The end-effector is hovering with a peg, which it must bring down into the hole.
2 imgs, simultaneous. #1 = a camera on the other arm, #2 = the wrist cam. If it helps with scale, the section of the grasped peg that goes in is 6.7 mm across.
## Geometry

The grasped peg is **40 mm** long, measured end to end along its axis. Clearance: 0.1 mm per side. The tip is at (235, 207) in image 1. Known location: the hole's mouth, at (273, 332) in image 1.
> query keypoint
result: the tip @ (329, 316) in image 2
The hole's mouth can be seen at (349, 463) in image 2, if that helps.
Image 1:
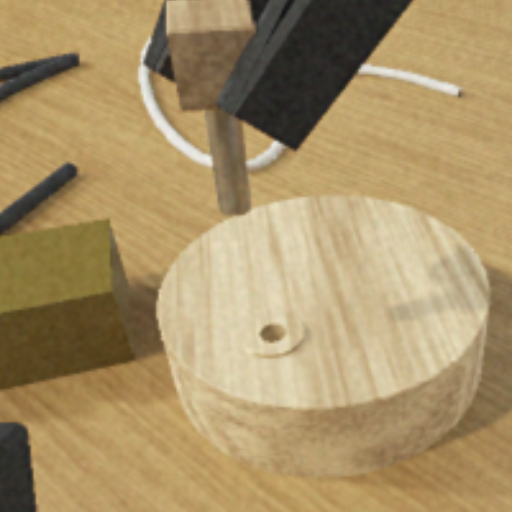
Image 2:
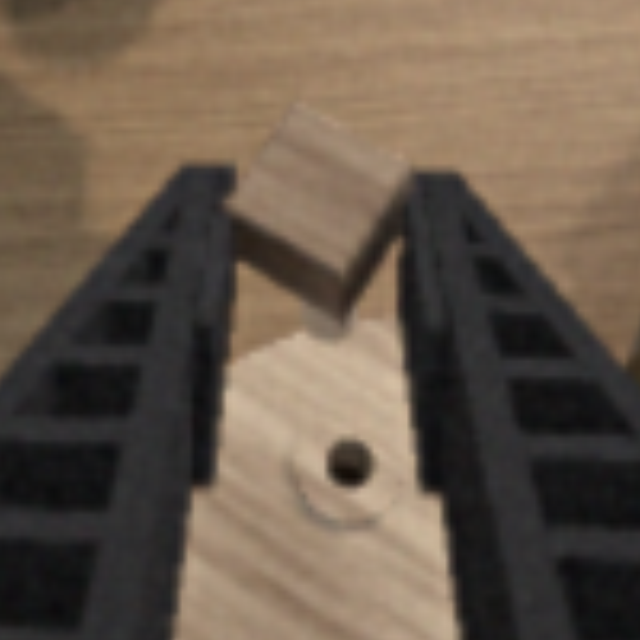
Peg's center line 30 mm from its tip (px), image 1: (216, 66)
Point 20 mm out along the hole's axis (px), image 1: (264, 269)
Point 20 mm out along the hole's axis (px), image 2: (355, 427)
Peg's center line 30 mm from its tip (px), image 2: (320, 221)
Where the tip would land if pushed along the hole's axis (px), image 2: (321, 410)
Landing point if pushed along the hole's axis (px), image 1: (259, 355)
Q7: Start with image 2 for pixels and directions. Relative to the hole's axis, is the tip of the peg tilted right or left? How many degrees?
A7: Right, 3 deg
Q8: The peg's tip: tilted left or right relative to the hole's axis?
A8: Right
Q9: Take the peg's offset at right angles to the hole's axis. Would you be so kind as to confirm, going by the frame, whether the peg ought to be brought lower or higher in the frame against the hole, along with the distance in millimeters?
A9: Lower, 7.3 mm
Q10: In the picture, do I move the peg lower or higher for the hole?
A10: Move it lower in the picture.
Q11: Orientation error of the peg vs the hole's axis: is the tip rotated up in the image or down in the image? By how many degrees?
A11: Down, 1 deg
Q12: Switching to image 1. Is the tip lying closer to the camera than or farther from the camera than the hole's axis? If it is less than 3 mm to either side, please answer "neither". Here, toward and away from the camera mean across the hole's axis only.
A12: Closer
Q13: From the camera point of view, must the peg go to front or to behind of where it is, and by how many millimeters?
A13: To behind, 7.2 mm
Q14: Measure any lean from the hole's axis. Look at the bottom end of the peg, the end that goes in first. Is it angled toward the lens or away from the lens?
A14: away
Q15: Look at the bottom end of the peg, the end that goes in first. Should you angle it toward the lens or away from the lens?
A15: toward
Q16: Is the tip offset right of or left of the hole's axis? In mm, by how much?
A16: Left, 4.1 mm
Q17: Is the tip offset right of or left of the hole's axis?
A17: Left
